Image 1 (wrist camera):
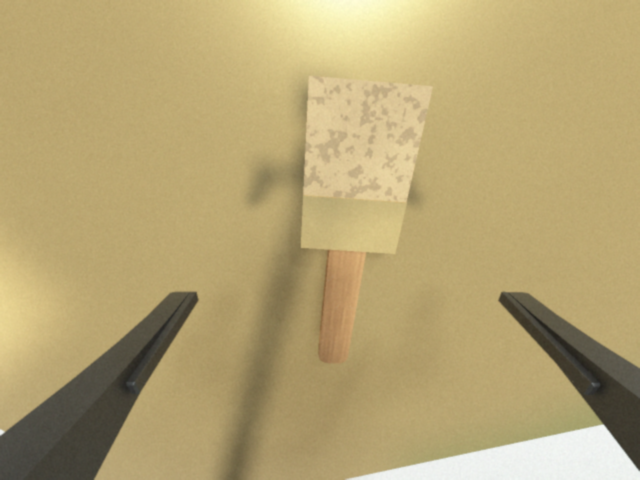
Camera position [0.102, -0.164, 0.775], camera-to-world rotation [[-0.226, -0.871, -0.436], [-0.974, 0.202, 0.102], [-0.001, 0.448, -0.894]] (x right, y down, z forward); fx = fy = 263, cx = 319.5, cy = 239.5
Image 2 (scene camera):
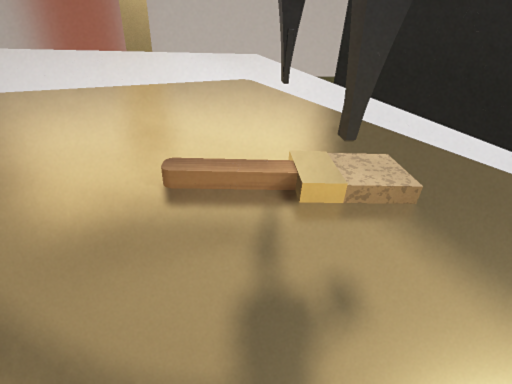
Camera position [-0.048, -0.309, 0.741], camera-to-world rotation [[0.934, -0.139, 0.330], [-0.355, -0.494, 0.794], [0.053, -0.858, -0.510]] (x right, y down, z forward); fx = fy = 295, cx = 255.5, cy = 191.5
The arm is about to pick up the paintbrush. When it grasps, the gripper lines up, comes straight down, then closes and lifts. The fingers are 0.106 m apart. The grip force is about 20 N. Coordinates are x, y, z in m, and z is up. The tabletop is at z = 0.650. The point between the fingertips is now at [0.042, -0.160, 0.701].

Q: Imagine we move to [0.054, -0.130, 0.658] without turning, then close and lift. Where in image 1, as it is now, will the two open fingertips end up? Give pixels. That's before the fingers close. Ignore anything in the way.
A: [166, 231] and [383, 231]

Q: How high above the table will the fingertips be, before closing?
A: 0.008 m

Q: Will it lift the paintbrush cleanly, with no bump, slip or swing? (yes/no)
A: no
